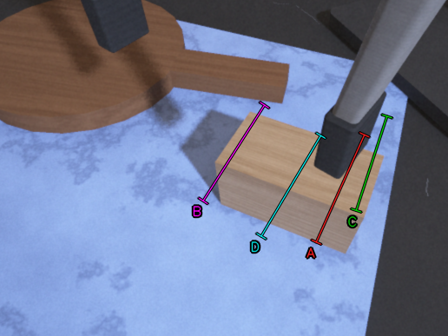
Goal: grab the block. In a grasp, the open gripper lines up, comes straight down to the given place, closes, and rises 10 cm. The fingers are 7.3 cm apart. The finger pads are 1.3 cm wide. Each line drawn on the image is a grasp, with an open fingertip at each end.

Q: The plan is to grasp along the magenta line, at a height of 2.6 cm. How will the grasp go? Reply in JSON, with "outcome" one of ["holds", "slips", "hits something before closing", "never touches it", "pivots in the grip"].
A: {"outcome": "holds"}
